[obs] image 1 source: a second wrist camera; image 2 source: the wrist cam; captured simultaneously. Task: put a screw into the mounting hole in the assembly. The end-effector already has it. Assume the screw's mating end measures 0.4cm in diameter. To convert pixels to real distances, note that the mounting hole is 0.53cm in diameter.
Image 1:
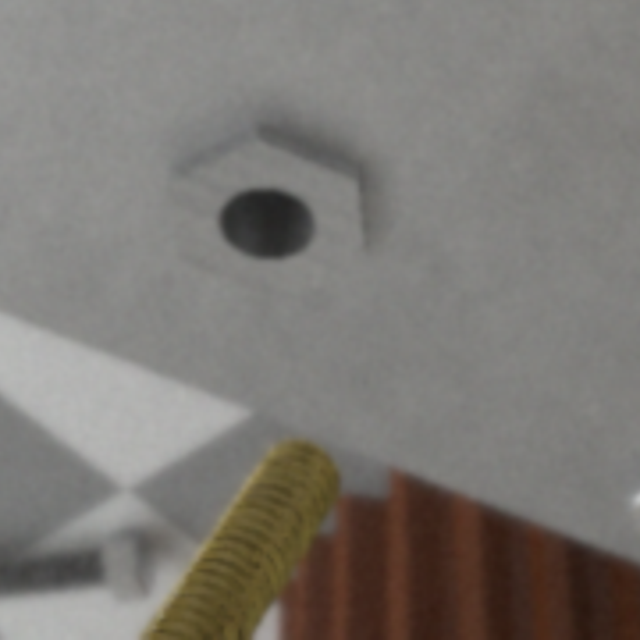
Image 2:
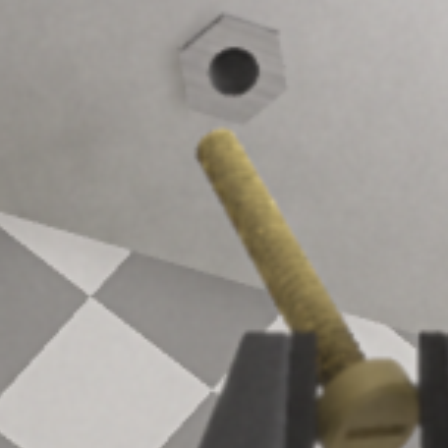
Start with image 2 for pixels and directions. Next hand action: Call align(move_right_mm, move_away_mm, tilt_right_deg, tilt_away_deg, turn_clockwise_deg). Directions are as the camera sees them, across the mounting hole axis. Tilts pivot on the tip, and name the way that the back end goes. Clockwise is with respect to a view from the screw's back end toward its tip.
align(2.5, -0.2, -16, -19, 0)
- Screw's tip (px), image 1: (304, 473)
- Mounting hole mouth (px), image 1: (266, 224)
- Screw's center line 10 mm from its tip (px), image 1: (231, 583)
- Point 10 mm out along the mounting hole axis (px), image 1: (258, 359)
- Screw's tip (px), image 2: (215, 145)
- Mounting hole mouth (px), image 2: (233, 71)
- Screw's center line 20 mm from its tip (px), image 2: (307, 309)
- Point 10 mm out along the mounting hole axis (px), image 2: (238, 108)
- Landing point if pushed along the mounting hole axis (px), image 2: (209, 77)
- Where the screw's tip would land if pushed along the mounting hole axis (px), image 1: (313, 222)

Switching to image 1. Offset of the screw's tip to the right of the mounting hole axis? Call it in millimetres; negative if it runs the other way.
3

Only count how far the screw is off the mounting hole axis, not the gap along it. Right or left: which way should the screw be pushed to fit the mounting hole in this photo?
It should be pushed to the left.
